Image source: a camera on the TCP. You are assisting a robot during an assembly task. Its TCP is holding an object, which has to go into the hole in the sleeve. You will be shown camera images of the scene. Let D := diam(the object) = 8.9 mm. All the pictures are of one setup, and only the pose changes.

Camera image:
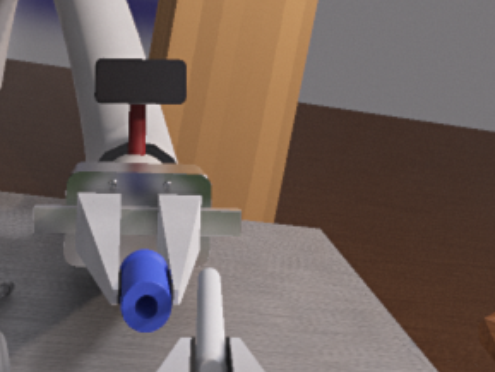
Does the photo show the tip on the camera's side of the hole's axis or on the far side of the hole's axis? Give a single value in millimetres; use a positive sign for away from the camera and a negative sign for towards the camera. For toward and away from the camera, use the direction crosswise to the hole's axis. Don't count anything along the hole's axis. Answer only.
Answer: -4.7

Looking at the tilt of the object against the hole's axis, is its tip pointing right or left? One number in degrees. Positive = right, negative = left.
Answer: 7.7
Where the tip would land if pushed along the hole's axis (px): [208, 276]

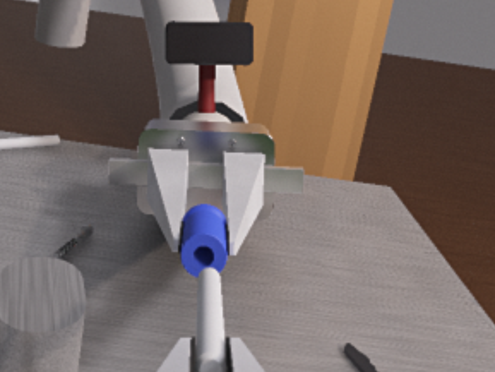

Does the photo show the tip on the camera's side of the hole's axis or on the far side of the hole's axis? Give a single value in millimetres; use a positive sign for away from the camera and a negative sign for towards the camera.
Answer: -0.4

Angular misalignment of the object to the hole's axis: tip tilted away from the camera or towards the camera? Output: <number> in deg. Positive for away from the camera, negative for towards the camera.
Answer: 4.5

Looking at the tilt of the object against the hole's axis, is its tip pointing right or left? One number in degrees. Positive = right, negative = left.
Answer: -0.3
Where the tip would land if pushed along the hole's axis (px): [208, 255]

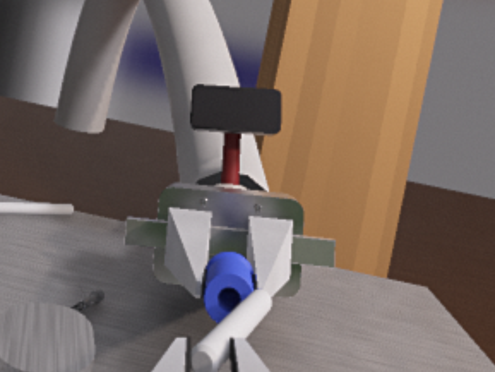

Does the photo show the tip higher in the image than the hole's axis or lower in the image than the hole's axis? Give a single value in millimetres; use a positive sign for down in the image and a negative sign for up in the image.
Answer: -0.3

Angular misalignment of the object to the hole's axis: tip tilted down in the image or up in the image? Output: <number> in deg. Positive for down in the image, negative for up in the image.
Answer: 0.3

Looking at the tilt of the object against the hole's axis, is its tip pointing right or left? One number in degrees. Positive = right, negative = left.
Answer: 16.7
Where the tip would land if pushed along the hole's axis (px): [260, 299]

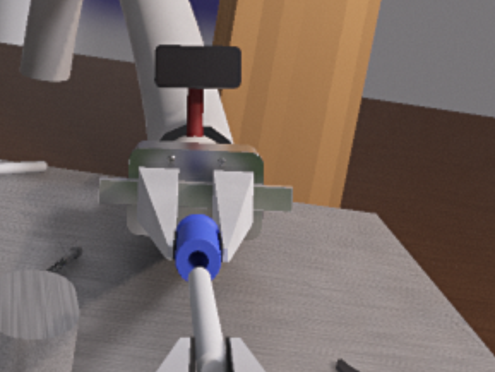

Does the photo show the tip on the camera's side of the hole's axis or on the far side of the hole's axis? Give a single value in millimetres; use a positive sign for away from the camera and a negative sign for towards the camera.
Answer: -1.7

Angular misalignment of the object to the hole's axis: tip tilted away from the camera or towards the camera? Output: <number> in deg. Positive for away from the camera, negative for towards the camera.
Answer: -0.2

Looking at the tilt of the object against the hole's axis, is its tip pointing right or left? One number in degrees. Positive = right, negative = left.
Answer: -2.1
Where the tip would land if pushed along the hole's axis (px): [198, 257]

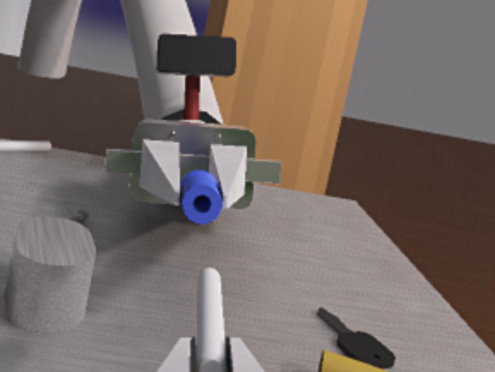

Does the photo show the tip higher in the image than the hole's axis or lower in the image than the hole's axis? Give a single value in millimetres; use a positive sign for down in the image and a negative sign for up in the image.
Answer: 16.0

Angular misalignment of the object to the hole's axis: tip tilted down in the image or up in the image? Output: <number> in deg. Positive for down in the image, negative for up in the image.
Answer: -1.6

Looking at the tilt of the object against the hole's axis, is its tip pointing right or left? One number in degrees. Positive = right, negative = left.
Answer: 3.2
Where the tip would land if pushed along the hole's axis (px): [201, 236]
